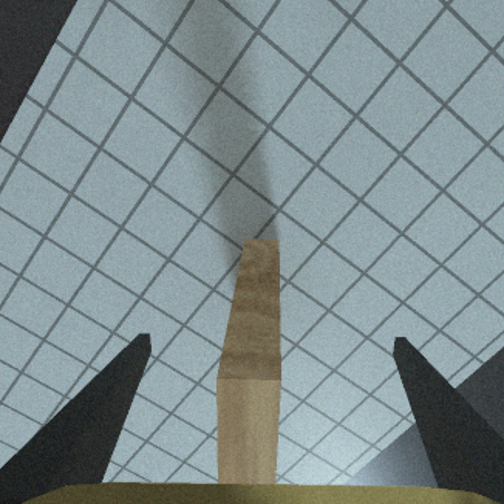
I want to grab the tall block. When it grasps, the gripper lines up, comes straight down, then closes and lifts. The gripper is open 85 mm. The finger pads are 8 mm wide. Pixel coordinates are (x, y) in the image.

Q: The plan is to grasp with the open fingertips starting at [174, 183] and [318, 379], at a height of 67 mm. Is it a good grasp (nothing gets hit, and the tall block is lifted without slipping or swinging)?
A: No
